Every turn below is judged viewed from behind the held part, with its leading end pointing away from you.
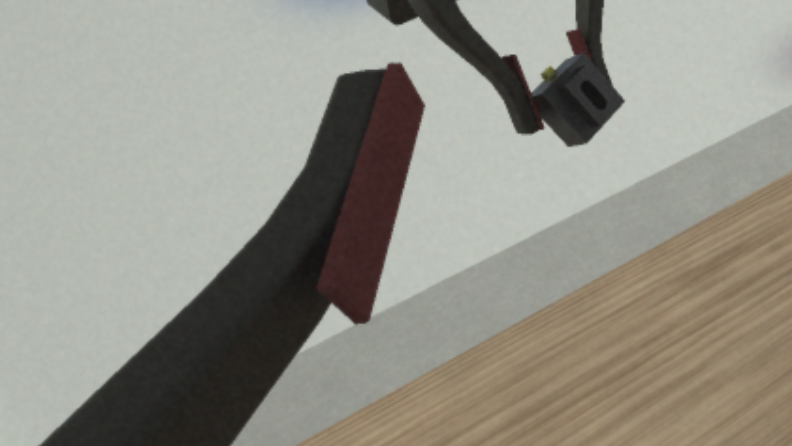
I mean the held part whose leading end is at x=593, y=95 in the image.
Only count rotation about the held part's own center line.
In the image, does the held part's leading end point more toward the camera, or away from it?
Toward

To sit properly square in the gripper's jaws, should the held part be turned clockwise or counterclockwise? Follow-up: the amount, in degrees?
18.8 deg counterclockwise
